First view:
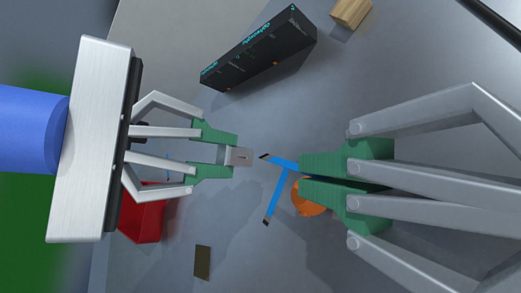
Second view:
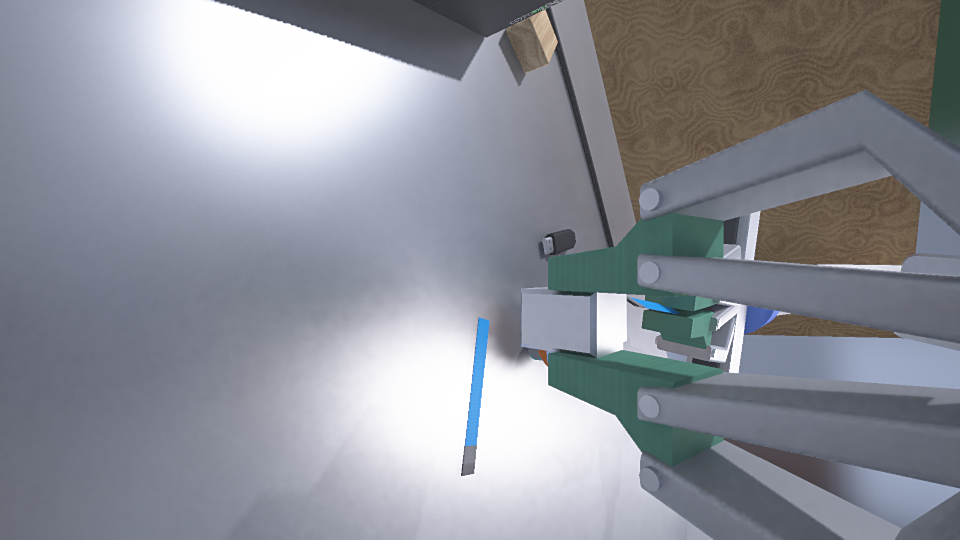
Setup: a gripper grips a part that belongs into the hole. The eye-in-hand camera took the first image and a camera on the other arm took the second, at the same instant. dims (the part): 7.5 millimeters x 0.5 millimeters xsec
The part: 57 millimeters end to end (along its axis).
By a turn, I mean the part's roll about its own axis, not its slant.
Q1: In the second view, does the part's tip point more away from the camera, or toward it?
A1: toward
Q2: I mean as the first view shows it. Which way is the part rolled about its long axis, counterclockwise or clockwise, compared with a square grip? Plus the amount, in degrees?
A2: counterclockwise, 23 degrees
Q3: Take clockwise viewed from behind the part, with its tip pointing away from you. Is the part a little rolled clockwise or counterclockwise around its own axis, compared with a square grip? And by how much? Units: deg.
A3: counterclockwise, 23 degrees
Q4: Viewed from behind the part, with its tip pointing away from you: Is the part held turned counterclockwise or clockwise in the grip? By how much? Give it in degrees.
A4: counterclockwise, 23 degrees
